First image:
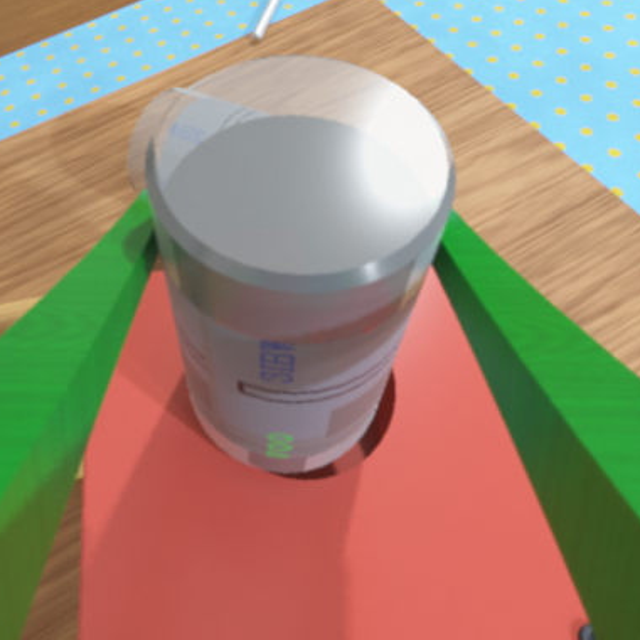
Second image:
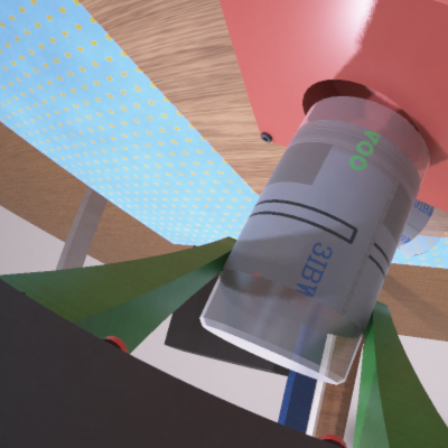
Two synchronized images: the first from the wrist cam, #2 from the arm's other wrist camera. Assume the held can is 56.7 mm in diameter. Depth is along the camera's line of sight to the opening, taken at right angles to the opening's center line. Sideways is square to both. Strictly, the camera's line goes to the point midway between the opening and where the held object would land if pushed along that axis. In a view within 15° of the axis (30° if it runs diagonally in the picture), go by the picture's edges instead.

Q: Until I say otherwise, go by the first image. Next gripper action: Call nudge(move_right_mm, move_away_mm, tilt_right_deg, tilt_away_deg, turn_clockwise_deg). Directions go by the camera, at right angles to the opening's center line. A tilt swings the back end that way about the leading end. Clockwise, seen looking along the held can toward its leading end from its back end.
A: nudge(5.3, 1.7, 3, 3, 0)
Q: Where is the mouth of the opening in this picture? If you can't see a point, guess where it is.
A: x=301, y=376
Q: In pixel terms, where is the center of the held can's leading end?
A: x=284, y=370
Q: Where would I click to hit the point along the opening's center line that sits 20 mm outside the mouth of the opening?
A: x=309, y=344
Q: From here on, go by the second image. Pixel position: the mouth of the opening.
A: x=360, y=127
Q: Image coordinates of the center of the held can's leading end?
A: x=368, y=140
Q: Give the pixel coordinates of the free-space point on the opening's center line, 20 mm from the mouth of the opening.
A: x=339, y=162
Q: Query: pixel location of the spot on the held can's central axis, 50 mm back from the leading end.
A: x=320, y=238
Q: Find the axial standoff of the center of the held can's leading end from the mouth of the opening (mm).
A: 4.2 mm
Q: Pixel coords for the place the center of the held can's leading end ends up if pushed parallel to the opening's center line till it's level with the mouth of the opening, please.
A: x=372, y=133
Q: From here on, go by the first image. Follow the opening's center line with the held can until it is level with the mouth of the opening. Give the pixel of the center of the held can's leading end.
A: x=282, y=376
